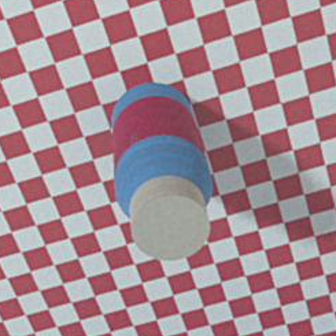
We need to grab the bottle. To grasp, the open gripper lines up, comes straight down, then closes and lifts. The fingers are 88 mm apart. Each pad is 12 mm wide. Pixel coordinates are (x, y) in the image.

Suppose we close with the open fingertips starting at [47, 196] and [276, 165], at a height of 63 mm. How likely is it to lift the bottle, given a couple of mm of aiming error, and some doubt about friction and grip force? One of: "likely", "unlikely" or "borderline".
borderline
